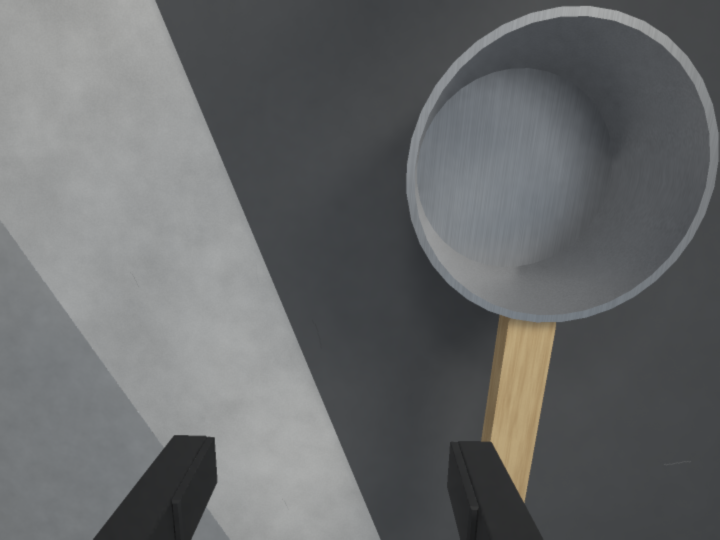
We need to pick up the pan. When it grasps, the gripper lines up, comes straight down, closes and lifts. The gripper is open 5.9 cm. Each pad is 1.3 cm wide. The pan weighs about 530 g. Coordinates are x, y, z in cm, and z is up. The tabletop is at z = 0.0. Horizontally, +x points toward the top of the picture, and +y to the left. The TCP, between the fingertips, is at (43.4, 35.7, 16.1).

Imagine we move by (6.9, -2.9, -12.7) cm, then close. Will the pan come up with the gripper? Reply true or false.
true

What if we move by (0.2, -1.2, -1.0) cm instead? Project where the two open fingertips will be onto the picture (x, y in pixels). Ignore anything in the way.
(270, 428) and (485, 432)

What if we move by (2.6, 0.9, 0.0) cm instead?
(169, 363) and (413, 368)

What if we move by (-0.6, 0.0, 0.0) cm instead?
(218, 479) and (447, 483)

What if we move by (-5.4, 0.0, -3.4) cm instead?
(258, 529) and (424, 532)

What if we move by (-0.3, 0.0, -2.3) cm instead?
(241, 418) and (434, 422)
